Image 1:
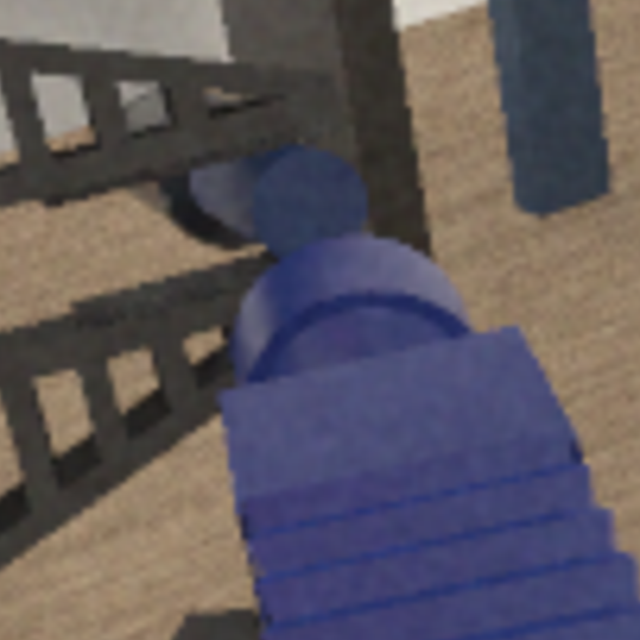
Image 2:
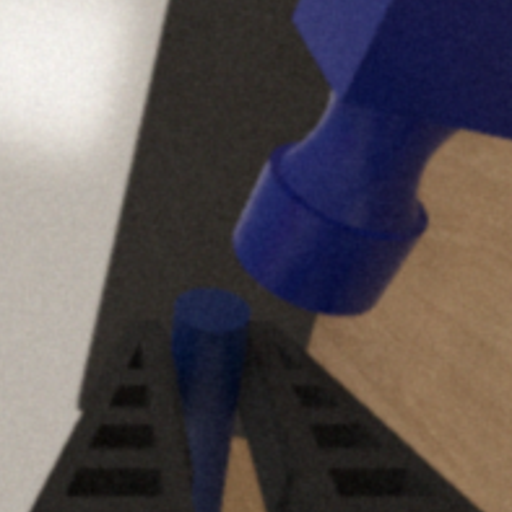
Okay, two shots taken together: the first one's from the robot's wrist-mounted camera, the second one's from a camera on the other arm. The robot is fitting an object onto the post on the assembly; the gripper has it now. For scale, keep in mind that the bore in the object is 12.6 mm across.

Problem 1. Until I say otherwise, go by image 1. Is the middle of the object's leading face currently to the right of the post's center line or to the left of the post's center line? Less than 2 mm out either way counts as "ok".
Right
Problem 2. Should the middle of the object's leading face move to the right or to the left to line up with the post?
Left
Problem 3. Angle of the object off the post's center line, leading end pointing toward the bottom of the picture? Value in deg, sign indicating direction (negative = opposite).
-15
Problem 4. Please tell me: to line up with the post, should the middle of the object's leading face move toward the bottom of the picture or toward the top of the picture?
Up
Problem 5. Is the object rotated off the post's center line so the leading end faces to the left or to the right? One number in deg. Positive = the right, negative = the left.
4
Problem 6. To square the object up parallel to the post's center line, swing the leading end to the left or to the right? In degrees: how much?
4 degrees left
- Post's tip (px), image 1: (309, 207)
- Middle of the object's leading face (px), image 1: (349, 344)
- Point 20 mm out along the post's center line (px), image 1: (350, 224)
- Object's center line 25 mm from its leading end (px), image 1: (386, 462)
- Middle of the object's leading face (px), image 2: (305, 263)
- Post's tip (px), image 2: (212, 308)
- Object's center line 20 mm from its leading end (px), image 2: (367, 152)
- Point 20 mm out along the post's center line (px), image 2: (225, 194)
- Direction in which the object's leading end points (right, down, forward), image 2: [-0.23, 0.78, 0.58]
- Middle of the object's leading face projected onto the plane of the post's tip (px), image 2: (296, 311)
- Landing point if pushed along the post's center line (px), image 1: (332, 331)
